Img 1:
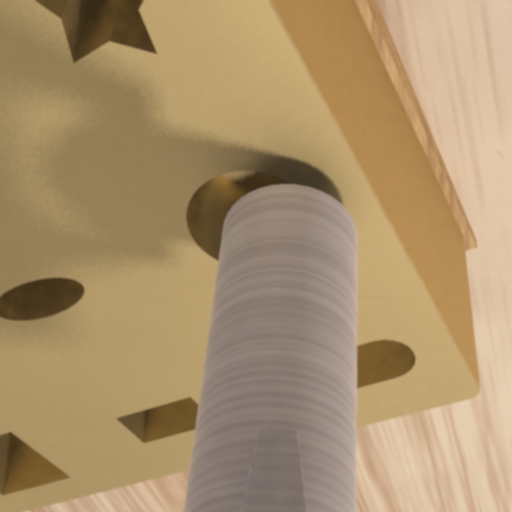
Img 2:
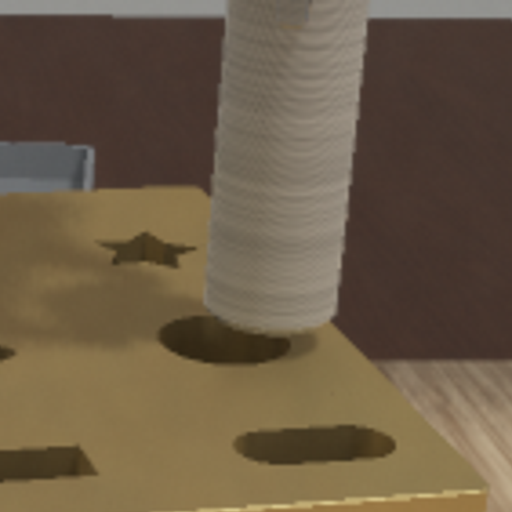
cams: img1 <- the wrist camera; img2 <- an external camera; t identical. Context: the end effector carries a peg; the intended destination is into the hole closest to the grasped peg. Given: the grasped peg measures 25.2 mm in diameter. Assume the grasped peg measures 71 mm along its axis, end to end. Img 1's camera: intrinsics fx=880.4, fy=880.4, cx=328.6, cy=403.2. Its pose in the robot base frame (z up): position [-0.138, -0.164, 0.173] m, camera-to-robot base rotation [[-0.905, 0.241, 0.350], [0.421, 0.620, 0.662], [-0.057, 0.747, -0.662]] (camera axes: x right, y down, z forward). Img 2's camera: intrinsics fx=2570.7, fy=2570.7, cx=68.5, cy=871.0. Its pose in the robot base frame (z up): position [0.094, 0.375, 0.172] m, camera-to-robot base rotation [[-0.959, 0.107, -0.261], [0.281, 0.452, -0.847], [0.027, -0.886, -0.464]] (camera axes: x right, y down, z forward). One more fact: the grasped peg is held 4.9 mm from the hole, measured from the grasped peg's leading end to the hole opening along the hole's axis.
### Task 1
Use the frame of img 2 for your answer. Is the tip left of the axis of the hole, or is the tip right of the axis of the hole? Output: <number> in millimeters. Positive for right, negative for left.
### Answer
8

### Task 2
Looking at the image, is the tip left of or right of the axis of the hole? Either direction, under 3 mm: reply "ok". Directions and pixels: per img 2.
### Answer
right

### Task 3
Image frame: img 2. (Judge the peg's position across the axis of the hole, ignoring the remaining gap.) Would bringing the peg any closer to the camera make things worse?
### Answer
No

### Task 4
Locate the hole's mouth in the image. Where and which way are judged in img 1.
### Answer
(251, 223)

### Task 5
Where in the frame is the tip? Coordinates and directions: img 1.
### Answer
(290, 230)

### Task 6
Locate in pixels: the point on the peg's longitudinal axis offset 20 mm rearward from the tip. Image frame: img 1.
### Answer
(285, 308)

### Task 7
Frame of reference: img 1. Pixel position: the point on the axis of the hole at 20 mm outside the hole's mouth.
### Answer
(244, 298)

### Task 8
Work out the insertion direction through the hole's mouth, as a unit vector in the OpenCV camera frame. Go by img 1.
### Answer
[0.02, -0.80, 0.59]

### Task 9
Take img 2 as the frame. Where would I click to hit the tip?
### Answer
(268, 315)

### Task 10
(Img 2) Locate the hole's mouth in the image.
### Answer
(223, 340)

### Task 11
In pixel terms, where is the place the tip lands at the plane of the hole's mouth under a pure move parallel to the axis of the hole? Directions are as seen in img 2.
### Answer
(266, 339)

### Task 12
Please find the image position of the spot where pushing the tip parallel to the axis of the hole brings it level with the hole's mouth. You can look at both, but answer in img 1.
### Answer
(291, 213)
